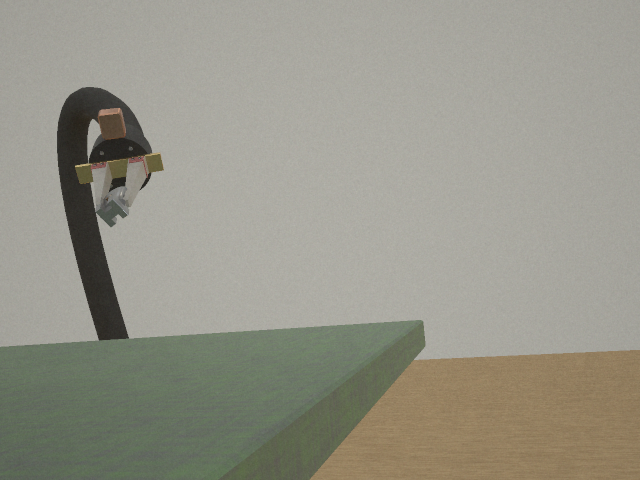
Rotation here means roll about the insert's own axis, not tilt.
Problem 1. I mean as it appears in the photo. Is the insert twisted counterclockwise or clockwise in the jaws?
counterclockwise

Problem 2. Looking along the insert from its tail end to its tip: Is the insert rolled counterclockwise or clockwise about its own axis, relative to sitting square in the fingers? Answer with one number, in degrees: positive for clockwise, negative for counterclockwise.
28

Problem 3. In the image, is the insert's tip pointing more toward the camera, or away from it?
toward
